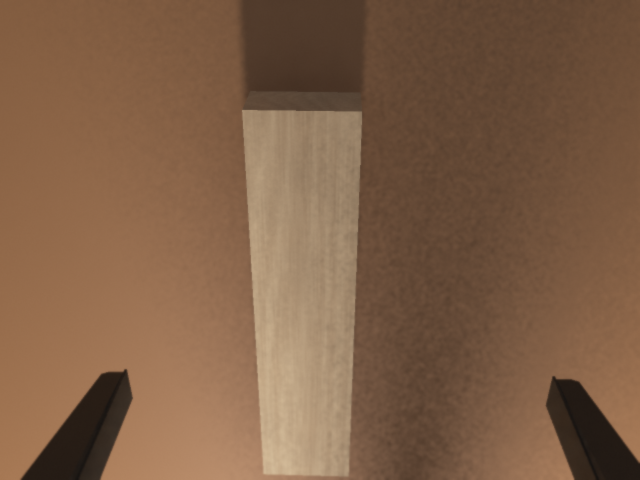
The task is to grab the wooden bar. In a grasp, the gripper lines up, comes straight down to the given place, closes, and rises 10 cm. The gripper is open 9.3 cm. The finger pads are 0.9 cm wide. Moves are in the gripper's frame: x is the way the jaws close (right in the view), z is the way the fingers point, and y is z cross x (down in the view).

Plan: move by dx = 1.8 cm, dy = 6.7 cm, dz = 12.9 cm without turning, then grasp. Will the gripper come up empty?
Yes.

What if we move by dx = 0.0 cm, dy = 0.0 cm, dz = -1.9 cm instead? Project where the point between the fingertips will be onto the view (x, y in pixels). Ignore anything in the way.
[336, 453]

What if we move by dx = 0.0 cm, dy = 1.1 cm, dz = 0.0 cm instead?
[337, 423]

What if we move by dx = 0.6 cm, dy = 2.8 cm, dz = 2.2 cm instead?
[358, 407]
